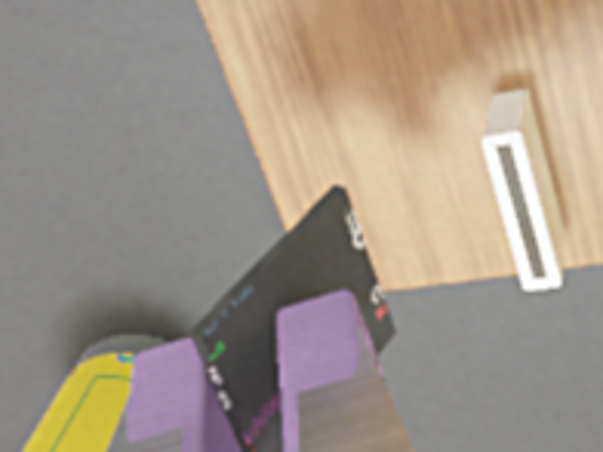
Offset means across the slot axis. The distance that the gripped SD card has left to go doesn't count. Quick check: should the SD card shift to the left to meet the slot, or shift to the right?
It should shift to the right.

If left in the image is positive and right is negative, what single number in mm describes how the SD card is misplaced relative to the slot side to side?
+19.7 mm

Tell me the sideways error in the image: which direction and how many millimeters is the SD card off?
Left, 19.7 mm

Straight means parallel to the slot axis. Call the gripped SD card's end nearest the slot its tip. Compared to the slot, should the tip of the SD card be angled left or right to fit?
Left.

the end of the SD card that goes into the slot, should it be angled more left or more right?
left

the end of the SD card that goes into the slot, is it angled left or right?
right

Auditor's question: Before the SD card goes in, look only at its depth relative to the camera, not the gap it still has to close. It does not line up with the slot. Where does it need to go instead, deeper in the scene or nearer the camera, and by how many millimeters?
Deeper in the scene, 2.5 mm

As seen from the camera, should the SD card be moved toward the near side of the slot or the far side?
far

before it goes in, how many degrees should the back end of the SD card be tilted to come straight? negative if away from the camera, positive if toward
+8°

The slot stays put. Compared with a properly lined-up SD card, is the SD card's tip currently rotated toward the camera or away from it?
The tip is rotated 8° toward the camera.
